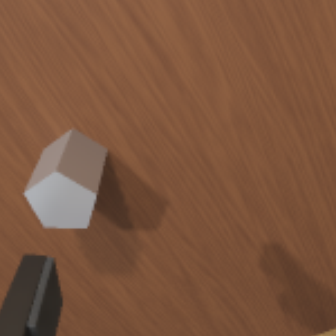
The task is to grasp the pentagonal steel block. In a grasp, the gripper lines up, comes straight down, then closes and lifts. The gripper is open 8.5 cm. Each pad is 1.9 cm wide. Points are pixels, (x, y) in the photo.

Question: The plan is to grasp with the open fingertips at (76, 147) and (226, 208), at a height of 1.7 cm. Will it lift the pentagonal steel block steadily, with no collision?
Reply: No.
